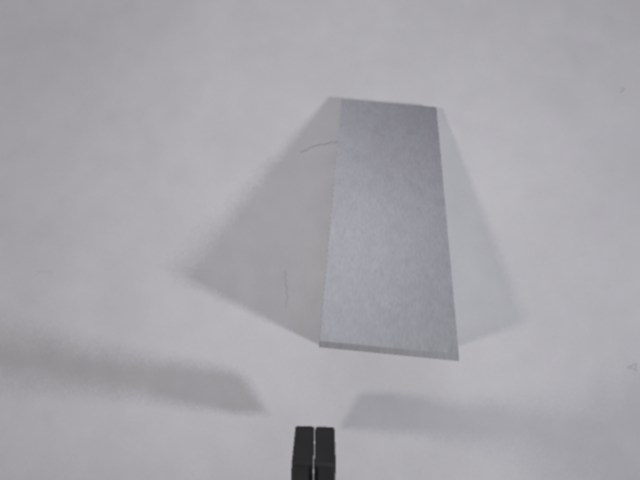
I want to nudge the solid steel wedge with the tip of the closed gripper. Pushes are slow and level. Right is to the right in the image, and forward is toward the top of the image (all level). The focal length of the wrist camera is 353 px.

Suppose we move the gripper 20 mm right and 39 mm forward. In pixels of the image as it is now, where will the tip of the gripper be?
(371, 319)

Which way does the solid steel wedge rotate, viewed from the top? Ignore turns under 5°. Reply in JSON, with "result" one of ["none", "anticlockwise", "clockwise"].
{"result": "none"}
